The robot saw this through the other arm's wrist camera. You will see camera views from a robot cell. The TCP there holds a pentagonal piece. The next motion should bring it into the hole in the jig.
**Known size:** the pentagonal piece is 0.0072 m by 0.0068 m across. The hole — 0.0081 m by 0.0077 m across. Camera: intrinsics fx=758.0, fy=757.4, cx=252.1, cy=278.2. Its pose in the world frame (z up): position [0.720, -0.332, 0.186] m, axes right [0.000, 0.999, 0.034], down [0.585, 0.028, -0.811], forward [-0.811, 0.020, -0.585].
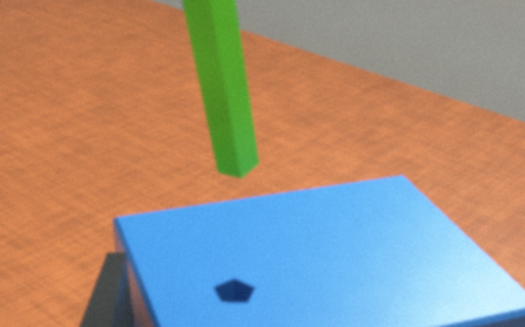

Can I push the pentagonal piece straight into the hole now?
No. Swing the pentagonal piece's rear end 8.5° right and 16.2° to the far side, pivoting on its bottom. Roll it 27.5° counterclockwise, as seen from its rear end. Then push it straight in.

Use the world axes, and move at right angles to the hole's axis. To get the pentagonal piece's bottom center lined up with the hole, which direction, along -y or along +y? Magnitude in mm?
0 mm

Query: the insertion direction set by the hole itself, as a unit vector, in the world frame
[0.00, 0.00, -1.00]

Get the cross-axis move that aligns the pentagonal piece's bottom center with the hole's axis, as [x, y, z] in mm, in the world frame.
[0.2, 0.1, 0.0]
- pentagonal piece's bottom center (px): [237, 163]
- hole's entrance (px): [234, 291]
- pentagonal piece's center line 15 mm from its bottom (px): [224, 92]
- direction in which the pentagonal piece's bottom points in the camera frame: [0.11, 0.61, 0.78]
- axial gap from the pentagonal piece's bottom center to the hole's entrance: 27 mm
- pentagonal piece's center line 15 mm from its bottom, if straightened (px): [239, 77]
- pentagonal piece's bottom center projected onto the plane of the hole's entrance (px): [234, 290]
